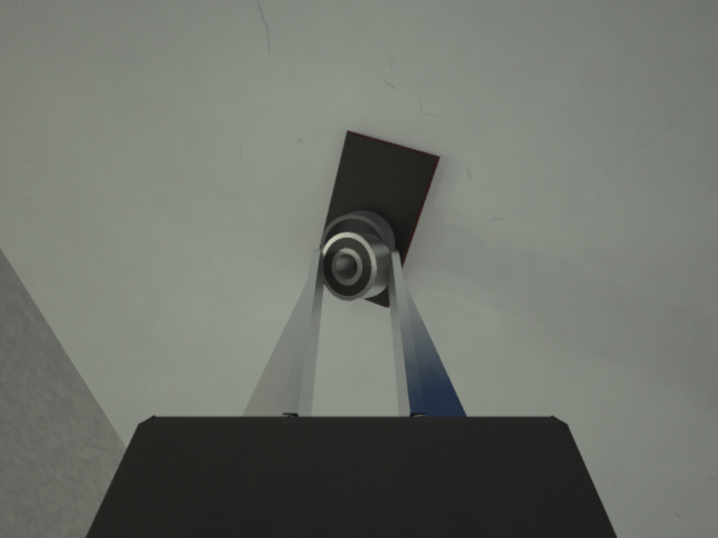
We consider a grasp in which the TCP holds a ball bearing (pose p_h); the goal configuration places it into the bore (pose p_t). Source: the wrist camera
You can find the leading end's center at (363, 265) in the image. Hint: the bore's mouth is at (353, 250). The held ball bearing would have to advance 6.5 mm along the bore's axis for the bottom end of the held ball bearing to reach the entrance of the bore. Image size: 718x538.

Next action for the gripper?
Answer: Swing the ball bearing's back end 17° right and 11° down in the image, pivoting on its leading end. Shift the ball bearing 7.5 mm left and 5.9 mm up in the image. Then slide it straight in.
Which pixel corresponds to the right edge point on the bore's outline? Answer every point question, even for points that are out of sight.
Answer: (384, 252)
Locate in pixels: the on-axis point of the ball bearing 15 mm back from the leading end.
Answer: (346, 266)
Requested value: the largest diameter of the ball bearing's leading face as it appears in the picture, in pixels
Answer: 64 px
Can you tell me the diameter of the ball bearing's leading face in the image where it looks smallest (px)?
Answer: 54 px
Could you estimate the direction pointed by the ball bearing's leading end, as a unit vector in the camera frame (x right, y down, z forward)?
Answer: [0.54, -0.05, 0.84]
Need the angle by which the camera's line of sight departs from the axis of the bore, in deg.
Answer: 22°
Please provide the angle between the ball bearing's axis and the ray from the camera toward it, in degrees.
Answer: 32°
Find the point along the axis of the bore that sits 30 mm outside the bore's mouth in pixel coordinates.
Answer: (333, 265)
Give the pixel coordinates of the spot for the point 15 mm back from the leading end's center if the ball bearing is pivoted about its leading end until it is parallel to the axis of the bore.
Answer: (355, 274)
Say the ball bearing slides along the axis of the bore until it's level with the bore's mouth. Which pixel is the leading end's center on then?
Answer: (367, 262)
